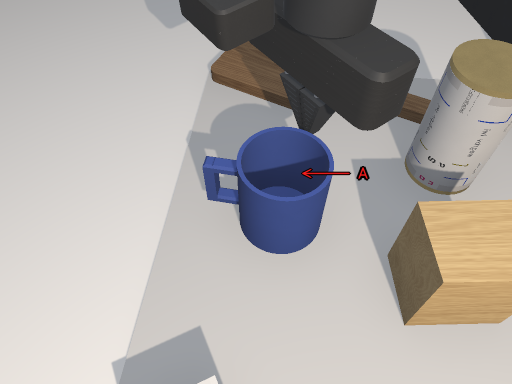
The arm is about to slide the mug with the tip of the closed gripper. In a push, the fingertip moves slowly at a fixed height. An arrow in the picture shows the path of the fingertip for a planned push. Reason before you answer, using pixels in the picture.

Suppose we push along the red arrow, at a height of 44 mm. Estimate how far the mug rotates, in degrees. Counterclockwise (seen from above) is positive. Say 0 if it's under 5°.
Center of mass: (274, 195)
Path: (349, 173) to (302, 173)
Looking along the push, its line passes 15 mm right of the center of mass.
Pushing on the right turns it counterclockwise.
Answer: 20
